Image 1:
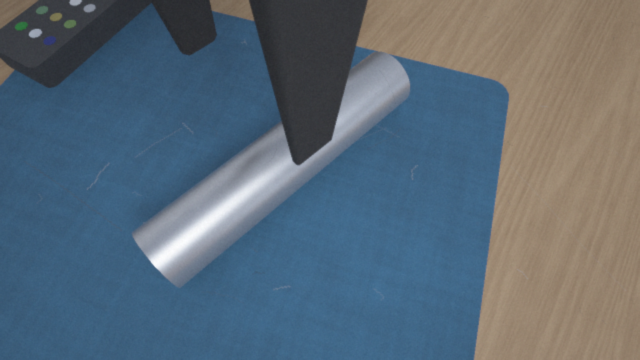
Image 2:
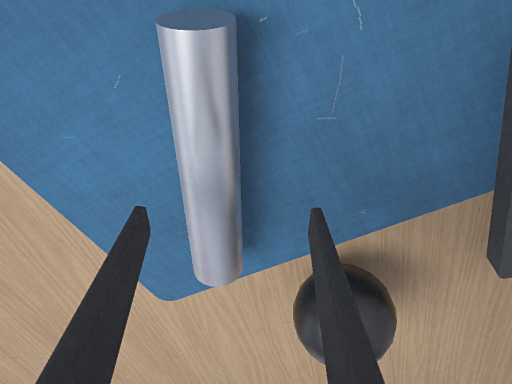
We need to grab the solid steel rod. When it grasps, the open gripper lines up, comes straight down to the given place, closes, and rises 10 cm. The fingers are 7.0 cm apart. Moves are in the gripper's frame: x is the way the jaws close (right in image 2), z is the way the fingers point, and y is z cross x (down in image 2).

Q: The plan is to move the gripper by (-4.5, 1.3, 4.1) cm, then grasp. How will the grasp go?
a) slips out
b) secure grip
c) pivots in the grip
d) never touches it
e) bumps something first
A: e

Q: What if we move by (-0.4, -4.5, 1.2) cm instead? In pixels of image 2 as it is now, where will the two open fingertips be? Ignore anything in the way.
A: (125, 111) and (306, 113)

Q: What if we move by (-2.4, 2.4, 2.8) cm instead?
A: (122, 216) and (254, 217)
